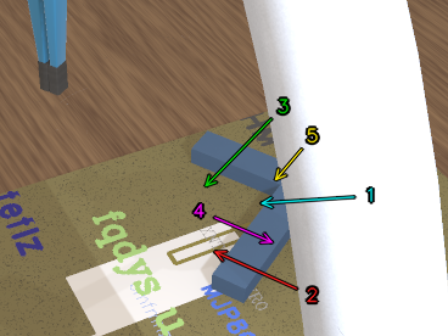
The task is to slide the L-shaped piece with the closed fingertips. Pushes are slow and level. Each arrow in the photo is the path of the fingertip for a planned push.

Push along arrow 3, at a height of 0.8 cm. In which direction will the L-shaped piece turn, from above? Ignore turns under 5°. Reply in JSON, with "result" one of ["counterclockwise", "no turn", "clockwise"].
{"result": "counterclockwise"}
